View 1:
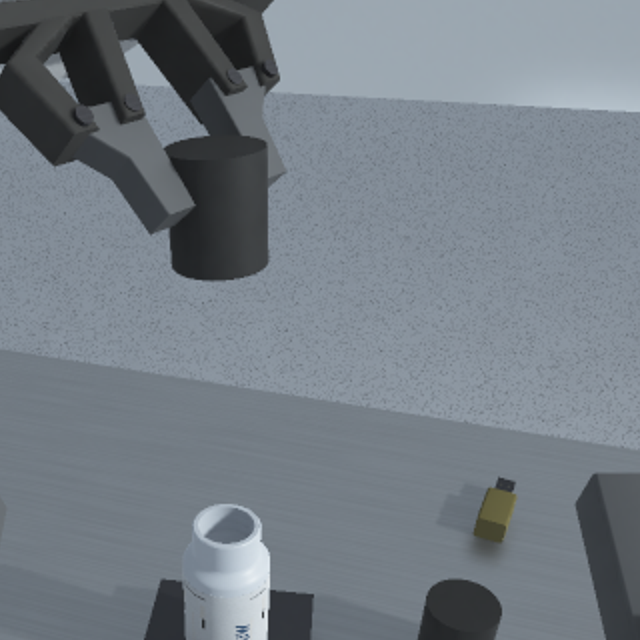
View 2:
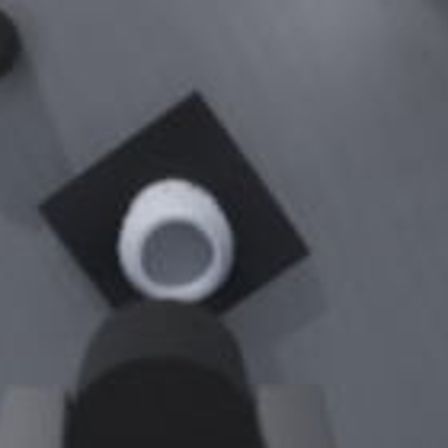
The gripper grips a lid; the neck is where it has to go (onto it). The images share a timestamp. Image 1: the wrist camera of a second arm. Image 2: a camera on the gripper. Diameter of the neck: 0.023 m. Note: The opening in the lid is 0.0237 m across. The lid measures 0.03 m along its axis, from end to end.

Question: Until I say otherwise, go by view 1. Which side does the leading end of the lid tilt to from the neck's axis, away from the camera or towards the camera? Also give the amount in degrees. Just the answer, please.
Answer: towards, 3°

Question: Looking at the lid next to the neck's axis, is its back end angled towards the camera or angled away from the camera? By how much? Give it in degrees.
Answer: away, 3°

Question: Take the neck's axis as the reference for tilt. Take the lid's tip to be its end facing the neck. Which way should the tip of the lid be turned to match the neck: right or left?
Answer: Left

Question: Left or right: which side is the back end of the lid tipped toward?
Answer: Left

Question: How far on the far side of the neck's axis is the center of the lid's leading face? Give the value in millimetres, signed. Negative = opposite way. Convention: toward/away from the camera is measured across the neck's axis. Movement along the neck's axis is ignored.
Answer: +6.7
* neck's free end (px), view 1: (226, 524)
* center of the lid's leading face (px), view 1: (220, 263)
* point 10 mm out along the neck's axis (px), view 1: (226, 501)
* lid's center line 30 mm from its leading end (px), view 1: (214, 148)
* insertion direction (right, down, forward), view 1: [0.02, 0.80, 0.60]
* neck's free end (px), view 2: (177, 257)
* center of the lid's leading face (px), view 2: (163, 375)
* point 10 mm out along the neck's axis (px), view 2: (178, 263)
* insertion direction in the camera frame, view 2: [0.10, -0.28, 0.95]
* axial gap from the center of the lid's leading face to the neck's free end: 88.4 mm
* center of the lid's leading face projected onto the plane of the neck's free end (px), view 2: (163, 280)
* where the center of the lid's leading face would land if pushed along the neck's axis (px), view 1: (220, 512)
